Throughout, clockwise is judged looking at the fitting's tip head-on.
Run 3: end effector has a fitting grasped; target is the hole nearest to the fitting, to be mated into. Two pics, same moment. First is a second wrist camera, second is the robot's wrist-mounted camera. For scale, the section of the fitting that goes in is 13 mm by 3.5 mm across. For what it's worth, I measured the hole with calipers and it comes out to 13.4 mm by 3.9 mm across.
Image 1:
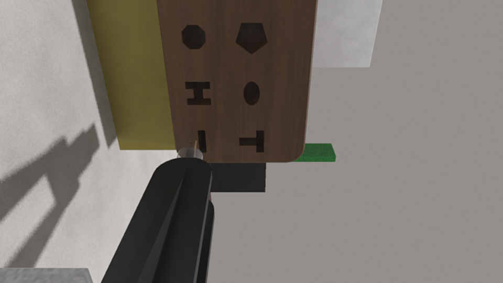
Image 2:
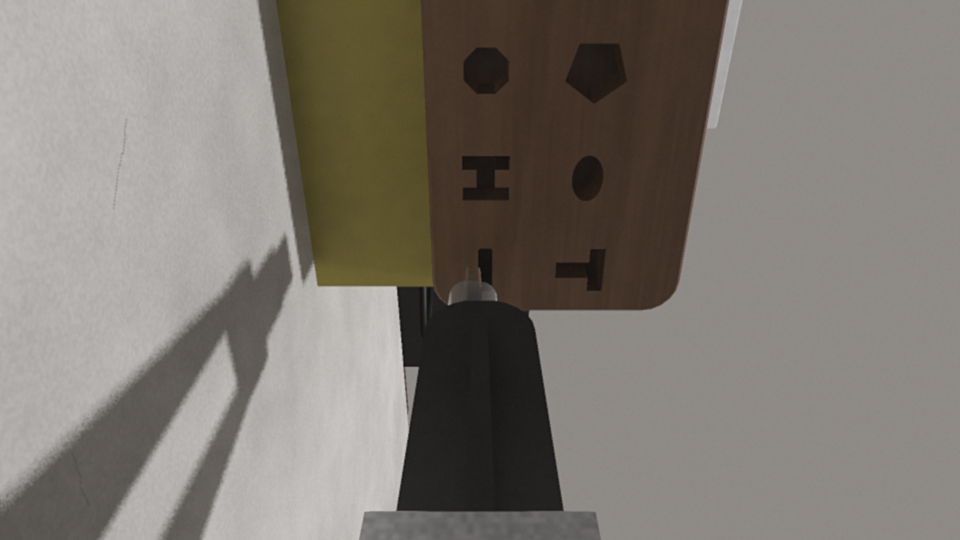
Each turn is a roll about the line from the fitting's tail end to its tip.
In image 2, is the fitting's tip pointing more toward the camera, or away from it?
away

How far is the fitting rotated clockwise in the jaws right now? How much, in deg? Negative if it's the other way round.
-9

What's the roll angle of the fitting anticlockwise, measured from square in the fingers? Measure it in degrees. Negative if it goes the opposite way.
9
